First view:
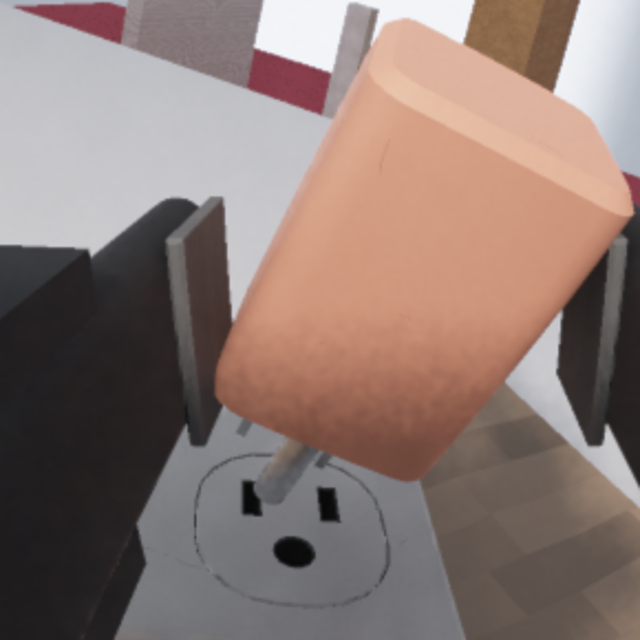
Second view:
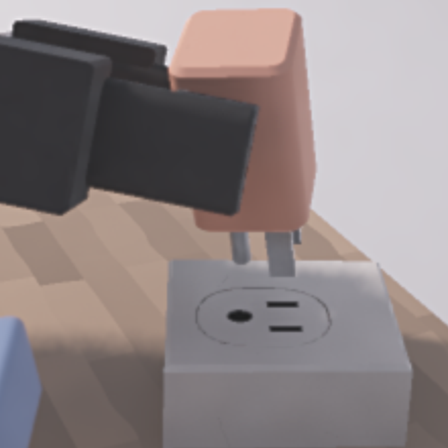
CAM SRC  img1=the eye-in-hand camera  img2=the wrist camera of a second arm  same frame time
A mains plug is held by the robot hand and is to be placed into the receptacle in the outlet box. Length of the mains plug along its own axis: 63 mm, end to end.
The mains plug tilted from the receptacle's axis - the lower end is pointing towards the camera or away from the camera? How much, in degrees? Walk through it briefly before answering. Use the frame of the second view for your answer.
If it were straight, the mains plug would be seen about 64° from end-on
It's seen about 51° from end-on
Its top leans 64 - 51 = 13° towards the camera, so its lower end points away from the camera
Final answer: 13° away

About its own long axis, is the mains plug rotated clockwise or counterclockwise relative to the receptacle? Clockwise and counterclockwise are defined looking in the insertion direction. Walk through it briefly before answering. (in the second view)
Across its lower end, its midline runs from (233, 260) to (298, 259)
Matched to the receptacle, that would run from (232, 264) to (298, 255)
So it's rolled about 11° clockwise
Final answer: Clockwise

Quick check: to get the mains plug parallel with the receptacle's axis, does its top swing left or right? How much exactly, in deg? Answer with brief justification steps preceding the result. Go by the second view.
Lower end at (265, 259)
50 mm back along its center line: (243, 88)
If it were straight, that would be at (275, 67)
The difference has a component of 30.8 px left
At about 4.36 px/mm, that's 30.8 / 4.36 = 7.1 mm
Its top leans asin(7.1 / 50) = 8° that way, so its lower end points right
Final answer: 8° right

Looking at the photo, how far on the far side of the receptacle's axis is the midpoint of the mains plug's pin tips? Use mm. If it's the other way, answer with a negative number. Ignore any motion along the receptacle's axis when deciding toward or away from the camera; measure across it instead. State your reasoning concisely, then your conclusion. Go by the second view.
The second view: lower end at (265, 259), receptacle at (263, 316)
The first view: lower end at (276, 462), receptacle at (291, 524)
Let g be the gap along the axis, d the offset away from the second view's camera, and s the offset to the right in the second view
s ≈ -0.1 mm
In the second view it looks 13.8 mm out along the axis: 0.88 g + 0.48 d = 13.8
In the first view it looks -4.4 mm across the axis (right is positive): -0.99 d - 0.15 s = -4.4
Solving: g = 13.2 mm, d = 4.5 mm
Final answer: 4.5
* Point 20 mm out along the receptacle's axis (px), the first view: (313, 433)
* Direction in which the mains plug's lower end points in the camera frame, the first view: [-0.46, 0.80, 0.39]
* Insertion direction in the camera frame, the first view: [-0.24, 0.92, 0.30]
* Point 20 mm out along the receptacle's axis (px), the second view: (267, 242)
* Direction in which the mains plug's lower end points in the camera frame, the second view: [0.06, 0.84, 0.55]
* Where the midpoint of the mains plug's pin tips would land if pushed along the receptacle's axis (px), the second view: (263, 307)
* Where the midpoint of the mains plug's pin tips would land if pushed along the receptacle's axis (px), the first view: (264, 520)

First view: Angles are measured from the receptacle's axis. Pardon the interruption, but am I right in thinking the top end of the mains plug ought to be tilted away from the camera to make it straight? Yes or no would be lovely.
Yes
